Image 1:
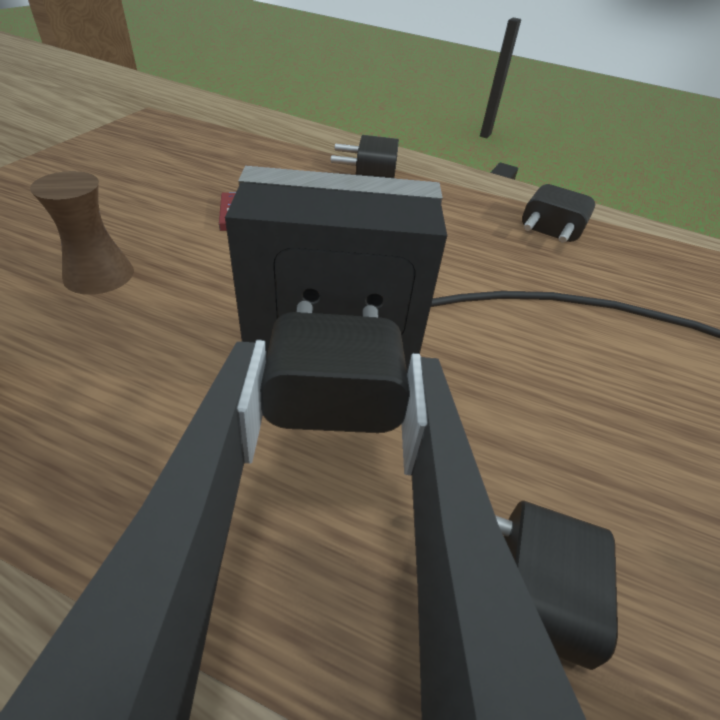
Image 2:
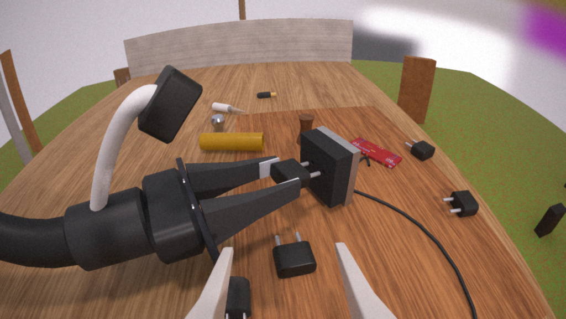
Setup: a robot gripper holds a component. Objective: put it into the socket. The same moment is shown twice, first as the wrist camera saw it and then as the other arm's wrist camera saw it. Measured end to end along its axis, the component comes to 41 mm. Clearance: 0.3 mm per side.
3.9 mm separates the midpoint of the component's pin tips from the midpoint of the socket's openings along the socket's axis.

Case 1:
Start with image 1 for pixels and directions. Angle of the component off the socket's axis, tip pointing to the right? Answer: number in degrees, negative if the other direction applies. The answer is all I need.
-2
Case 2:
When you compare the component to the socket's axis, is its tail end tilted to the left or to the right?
right
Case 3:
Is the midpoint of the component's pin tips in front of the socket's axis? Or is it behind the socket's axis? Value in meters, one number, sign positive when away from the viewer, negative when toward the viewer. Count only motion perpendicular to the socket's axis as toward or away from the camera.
0.001
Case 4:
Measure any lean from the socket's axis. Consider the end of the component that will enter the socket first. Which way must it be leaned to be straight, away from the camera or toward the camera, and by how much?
Toward the camera, 7°
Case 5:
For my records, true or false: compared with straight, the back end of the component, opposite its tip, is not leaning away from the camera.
True
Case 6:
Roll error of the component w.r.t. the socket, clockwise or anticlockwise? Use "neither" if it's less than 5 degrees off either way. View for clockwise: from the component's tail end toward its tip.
neither
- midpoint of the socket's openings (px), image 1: x=342, y=298
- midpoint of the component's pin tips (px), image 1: x=337, y=308
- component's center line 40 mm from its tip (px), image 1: x=335, y=403
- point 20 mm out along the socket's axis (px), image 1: x=339, y=345
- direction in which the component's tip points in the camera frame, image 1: [-0.02, -0.62, 0.78]
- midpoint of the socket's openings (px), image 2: x=317, y=166
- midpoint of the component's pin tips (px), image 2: x=313, y=168
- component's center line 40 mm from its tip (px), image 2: x=279, y=178
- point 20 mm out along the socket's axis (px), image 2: x=300, y=173
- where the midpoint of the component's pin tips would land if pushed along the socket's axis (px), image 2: x=316, y=166
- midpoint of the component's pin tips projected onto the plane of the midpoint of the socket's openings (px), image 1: x=338, y=300
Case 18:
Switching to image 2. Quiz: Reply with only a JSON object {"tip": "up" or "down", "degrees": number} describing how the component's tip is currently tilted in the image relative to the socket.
{"tip": "down", "degrees": 4}
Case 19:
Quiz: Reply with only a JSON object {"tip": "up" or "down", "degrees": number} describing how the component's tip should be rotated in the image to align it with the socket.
{"tip": "up", "degrees": 4}
